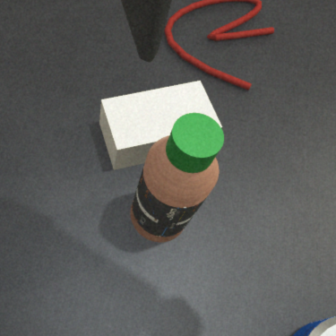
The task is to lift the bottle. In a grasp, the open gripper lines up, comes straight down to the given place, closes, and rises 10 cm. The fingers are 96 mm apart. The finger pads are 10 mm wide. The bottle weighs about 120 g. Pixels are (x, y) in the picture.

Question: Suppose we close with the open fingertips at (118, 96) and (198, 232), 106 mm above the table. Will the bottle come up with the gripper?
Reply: No.
